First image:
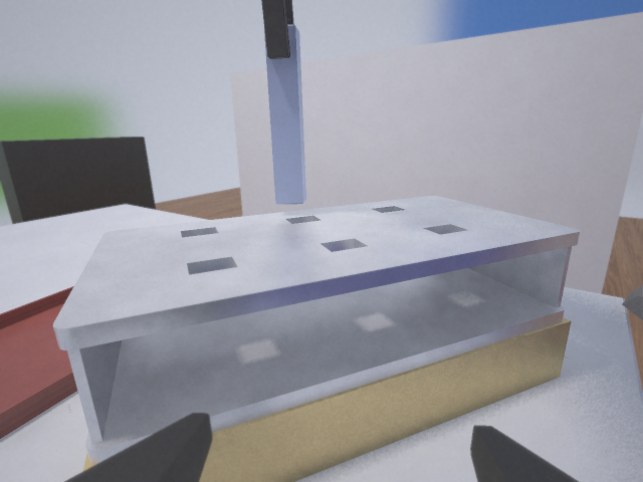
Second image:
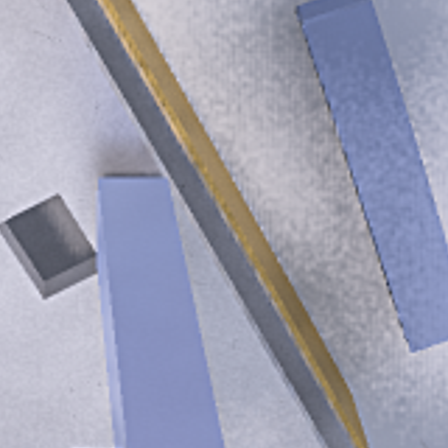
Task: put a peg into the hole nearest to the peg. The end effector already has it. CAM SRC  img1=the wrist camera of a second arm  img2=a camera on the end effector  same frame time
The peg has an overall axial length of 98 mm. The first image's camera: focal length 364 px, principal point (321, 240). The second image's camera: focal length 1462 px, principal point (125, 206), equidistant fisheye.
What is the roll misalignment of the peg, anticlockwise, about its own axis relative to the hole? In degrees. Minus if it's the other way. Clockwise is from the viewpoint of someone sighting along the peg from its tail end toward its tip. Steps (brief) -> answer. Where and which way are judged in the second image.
Across its tip, its midline runs from (101, 219) to (160, 218)
Matched to the hole, that would run from (105, 232) to (157, 205)
So it's rolled about 29° clockwise
Final answer: -29
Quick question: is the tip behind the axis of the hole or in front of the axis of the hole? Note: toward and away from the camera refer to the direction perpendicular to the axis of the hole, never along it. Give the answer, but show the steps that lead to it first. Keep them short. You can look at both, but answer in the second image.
The second image: tip at (131, 218), hole at (51, 247)
The first image: tip at (291, 202), hole at (303, 219)
Let g be the gap along the axis, d the offset away from the second image's camera, and s the offset to the right in the second image
s ≈ 15.1 mm
In the second image it looks -5.1 mm out along the axis: 0.46 g + 0.88 d - 0.05 s = -5.1
In the first image it looks 10.9 mm out along the axis: 0.97 g - 0.03 d + 0.24 s = 10.9
Solving: g = 7.2 mm, d = -8.7 mm
Final answer: in front
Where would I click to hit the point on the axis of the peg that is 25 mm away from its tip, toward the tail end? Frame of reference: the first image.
(289, 162)
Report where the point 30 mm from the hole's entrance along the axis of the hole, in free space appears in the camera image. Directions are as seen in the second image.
(51, 328)
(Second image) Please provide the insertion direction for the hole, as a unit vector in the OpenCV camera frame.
[-0.05, -0.44, 0.90]
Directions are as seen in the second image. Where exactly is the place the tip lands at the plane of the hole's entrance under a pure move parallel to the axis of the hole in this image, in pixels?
(129, 201)
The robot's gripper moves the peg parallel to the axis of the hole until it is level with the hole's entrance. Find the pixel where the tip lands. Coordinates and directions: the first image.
(292, 213)
